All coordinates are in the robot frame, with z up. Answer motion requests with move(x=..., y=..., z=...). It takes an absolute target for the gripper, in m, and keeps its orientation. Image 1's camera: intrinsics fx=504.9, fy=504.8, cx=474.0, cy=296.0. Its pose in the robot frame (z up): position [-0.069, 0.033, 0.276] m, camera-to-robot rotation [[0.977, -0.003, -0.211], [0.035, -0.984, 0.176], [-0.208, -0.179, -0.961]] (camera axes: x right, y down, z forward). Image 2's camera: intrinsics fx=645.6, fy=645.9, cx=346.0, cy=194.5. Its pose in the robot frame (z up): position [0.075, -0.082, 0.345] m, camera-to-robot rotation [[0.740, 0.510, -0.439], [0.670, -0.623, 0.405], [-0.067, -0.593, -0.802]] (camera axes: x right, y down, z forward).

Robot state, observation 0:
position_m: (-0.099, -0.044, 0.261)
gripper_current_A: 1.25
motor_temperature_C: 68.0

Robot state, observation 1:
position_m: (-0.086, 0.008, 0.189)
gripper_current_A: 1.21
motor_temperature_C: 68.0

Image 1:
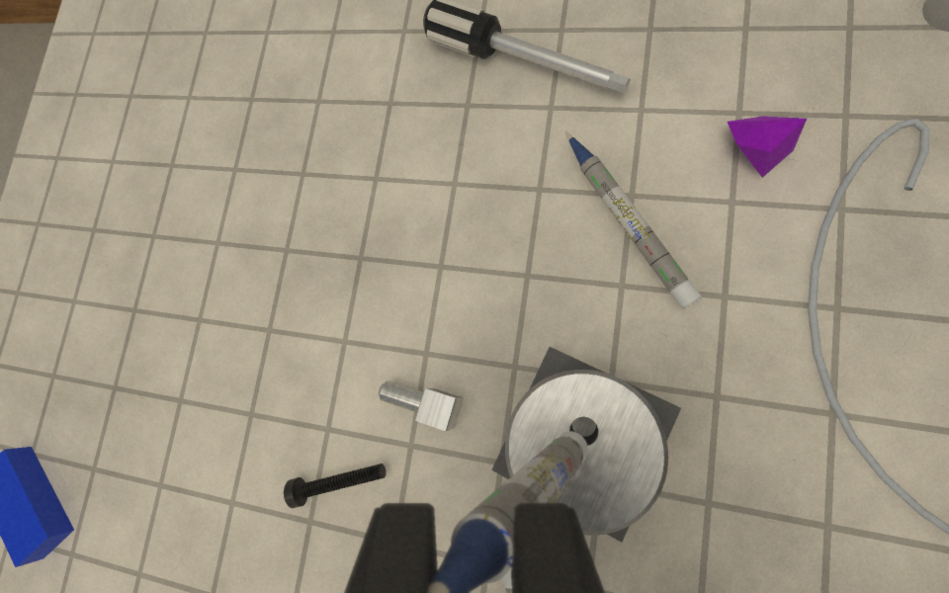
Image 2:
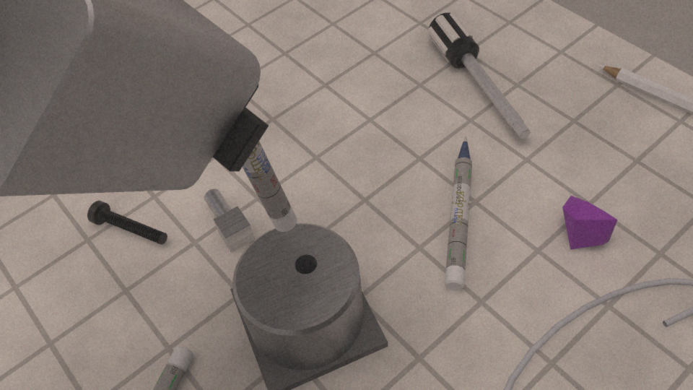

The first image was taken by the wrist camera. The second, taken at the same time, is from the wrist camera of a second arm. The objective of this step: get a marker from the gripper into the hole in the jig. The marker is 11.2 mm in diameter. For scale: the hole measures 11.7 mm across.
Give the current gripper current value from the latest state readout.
1.21 A
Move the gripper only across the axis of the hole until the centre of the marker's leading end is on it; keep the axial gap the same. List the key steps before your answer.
Now at (-0.086, 0.008, 0.189)
Move by (0.004, 0.003, 0.000)
x: -0.086 + 0.004 = -0.082
y: 0.008 + 0.003 = 0.011
z: 0.189 + 0.000 = 0.189
Answer: move(x=-0.082, y=0.011, z=0.189)
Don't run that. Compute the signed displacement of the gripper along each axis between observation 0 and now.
(0.013, 0.052, -0.072)
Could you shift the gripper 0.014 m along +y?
move(x=-0.086, y=0.022, z=0.189)
